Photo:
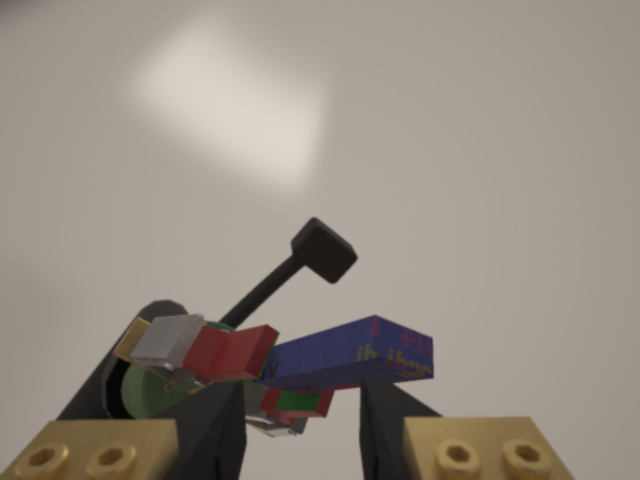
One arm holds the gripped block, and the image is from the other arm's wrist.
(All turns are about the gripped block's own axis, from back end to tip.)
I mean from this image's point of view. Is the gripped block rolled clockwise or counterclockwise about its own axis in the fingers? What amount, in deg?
14° counterclockwise

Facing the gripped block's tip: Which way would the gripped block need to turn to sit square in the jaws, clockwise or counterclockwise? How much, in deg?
14° clockwise

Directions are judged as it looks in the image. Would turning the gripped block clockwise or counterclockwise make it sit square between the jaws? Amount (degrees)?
14° clockwise

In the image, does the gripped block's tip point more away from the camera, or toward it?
Toward

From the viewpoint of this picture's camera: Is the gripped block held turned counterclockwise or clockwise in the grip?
Counterclockwise
